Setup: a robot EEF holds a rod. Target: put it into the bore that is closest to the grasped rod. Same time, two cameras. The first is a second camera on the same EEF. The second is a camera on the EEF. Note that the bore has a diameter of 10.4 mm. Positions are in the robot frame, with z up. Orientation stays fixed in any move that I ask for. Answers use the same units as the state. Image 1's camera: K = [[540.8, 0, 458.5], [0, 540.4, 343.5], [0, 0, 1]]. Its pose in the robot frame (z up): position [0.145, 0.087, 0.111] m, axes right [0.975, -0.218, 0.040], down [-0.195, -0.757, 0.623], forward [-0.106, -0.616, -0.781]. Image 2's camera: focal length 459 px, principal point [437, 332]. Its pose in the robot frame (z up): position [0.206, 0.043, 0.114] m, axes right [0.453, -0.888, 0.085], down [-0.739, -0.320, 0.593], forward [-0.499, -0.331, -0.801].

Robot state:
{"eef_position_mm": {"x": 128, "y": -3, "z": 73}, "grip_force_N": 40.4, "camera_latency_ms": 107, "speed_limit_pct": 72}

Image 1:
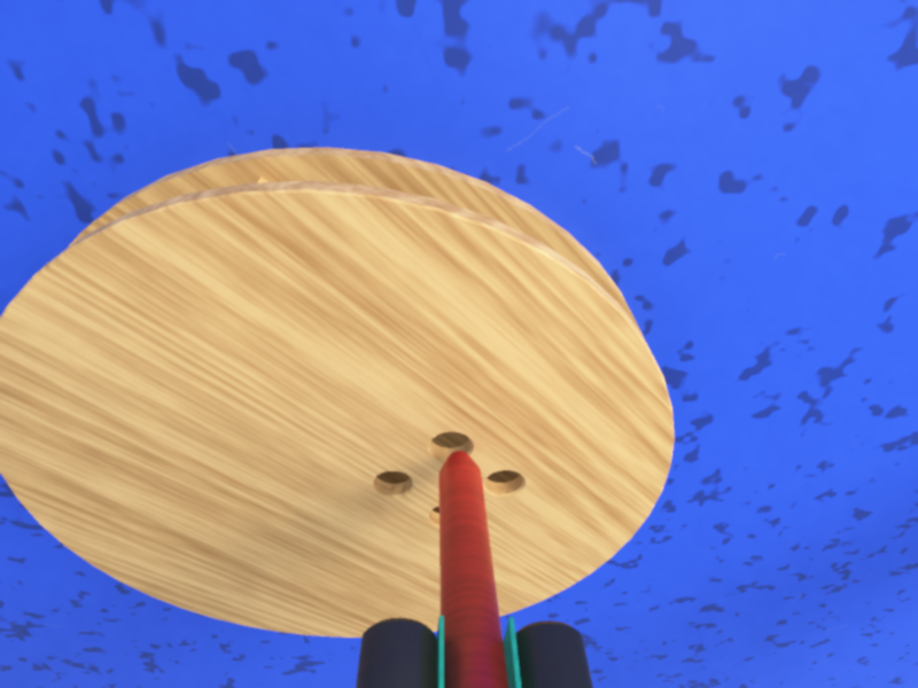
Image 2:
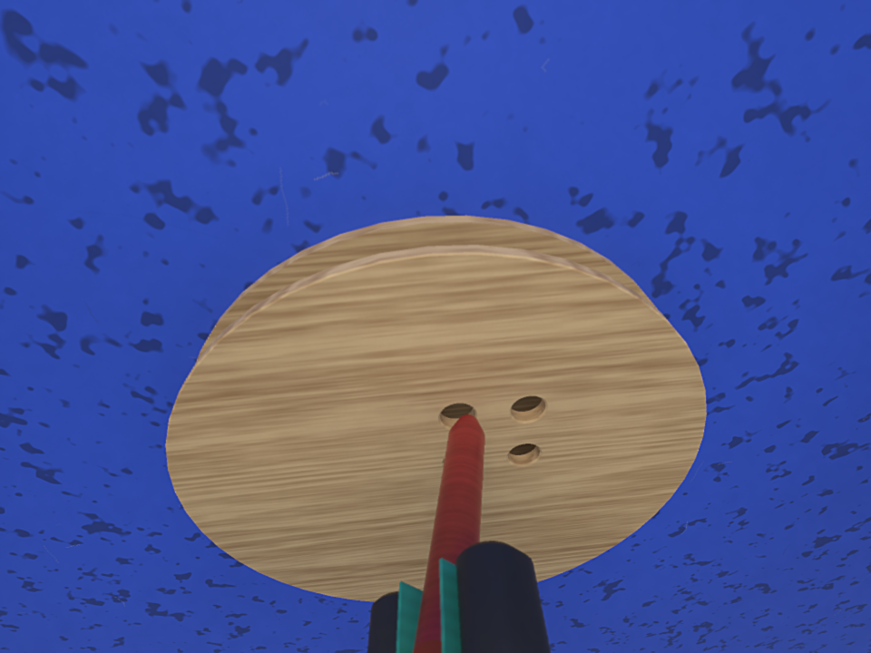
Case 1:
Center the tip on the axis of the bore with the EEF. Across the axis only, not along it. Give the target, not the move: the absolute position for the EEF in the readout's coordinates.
{"x": 126, "y": -1, "z": 73}
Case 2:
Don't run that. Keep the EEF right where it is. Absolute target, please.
{"x": 128, "y": -3, "z": 73}
